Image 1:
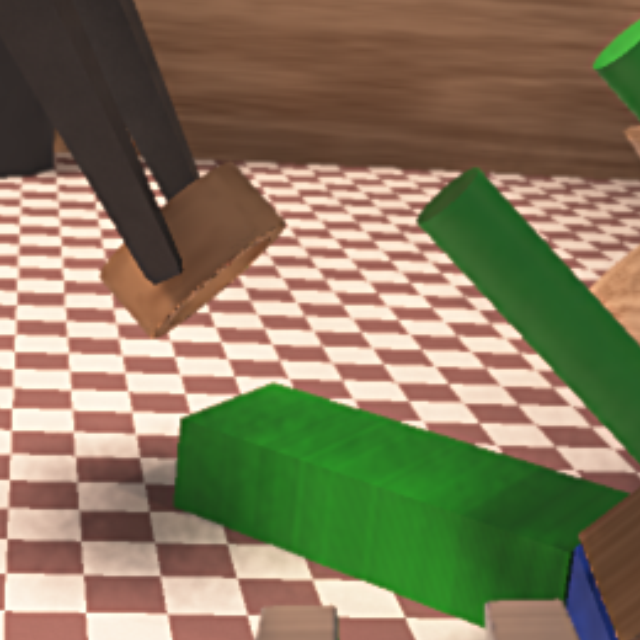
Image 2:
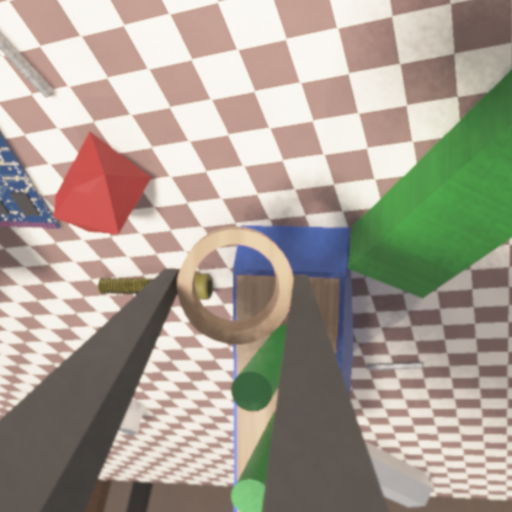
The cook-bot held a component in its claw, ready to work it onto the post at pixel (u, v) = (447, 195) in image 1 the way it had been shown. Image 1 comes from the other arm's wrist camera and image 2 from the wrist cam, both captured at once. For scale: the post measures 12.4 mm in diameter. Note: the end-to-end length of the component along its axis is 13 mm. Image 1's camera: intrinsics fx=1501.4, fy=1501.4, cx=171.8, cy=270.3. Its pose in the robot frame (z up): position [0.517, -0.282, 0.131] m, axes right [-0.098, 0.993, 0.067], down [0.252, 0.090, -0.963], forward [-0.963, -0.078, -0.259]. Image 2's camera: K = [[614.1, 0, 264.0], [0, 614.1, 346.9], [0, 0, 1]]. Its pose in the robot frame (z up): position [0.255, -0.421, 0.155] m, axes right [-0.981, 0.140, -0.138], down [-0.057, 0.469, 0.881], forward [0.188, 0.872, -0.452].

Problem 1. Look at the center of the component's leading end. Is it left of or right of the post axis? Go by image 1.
Left
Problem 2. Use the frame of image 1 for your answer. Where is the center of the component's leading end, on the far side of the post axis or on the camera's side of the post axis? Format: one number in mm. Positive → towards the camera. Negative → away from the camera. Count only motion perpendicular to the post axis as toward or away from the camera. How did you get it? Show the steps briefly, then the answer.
Image 1: leading end at [219, 282], post at [447, 195]
Image 2: leading end at [235, 280], post at [251, 391]
Let g be the gap along the axis, d the offset away from image 1's camera, and s the offset to the right in image 1
s ≈ -34.3 mm
In image 1 it looks 13.3 mm out along the axis: 0.98 g + 0.2 d + 0.02 s = 13.3
In image 2 it looks -19.4 mm across the axis (right is positive): 0.75 d + 0.66 s = -19.4
Solving: g = 13.4 mm, d = 4.3 mm
Answer: -4.3
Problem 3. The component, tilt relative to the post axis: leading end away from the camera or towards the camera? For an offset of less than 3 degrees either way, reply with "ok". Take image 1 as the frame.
Towards
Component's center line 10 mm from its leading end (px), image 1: [178, 233]
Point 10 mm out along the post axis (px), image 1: [402, 147]
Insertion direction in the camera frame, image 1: [0.69, 0.72, 0.12]
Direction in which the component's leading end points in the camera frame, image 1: [0.65, 0.75, -0.13]
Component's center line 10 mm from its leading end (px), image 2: [235, 286]
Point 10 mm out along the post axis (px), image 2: [243, 403]
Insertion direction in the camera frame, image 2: [0.20, -0.25, 0.95]
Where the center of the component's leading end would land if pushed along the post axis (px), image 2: [247, 273]
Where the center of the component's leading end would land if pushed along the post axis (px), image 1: [278, 343]
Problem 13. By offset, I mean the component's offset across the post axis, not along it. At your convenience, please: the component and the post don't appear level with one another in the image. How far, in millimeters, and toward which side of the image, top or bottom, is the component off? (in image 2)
Toward the top, 34.5 mm
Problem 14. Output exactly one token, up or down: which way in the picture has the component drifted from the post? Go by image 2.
up
